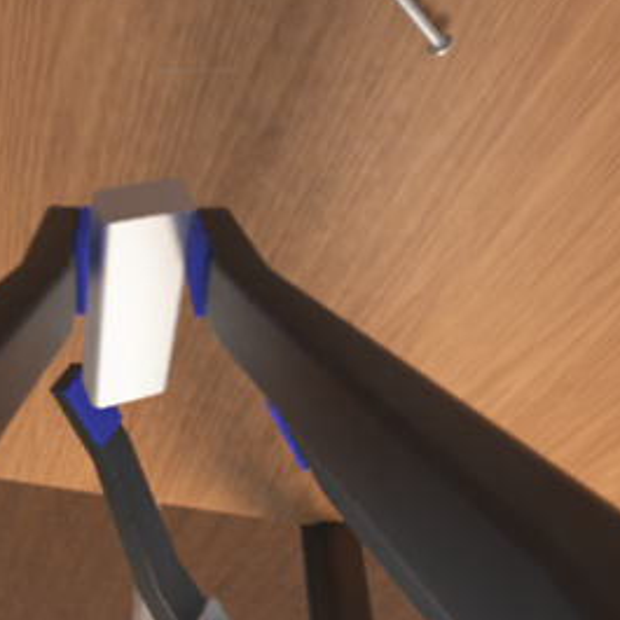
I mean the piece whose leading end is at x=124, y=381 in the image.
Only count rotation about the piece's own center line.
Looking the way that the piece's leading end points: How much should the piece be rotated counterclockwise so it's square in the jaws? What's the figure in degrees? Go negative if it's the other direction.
-18.3
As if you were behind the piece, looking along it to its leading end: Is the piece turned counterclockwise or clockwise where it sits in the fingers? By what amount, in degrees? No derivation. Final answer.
counterclockwise, 18.3 degrees
